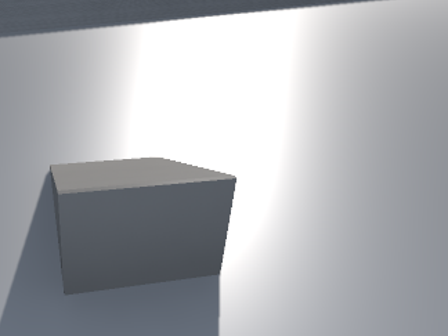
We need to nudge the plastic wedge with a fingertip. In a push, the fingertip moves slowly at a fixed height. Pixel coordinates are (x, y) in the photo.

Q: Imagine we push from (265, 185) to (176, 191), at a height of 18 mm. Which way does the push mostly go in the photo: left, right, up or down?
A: left

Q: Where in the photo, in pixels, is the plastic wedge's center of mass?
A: (128, 203)

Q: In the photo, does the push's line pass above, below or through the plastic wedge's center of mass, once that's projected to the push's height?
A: Through it

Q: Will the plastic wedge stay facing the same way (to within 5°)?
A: Yes.
